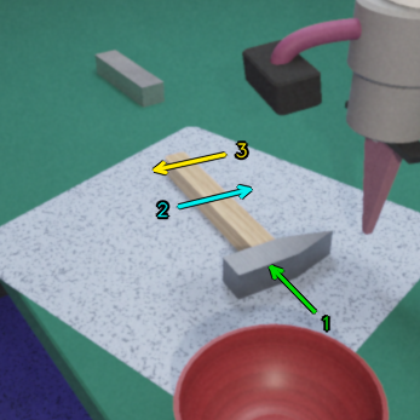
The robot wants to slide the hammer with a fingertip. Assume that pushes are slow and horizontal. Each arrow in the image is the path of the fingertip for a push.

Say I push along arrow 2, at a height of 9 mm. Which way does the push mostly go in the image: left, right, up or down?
right

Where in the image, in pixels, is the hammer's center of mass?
[266, 256]

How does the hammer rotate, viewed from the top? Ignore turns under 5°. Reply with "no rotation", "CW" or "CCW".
CW
